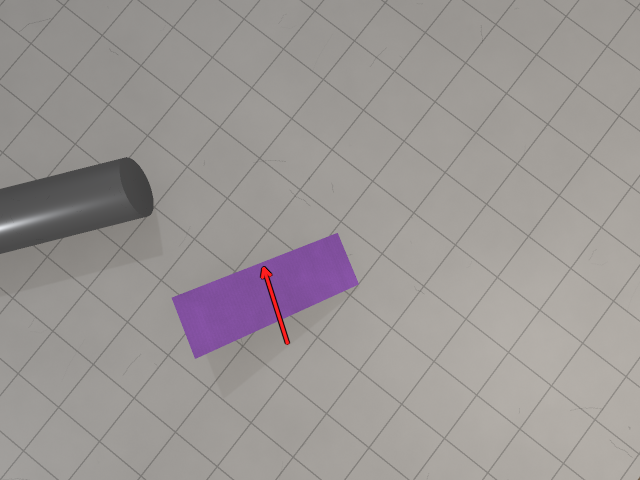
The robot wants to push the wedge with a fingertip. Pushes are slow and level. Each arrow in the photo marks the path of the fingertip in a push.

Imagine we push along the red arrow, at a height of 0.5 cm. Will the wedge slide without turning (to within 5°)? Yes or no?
No
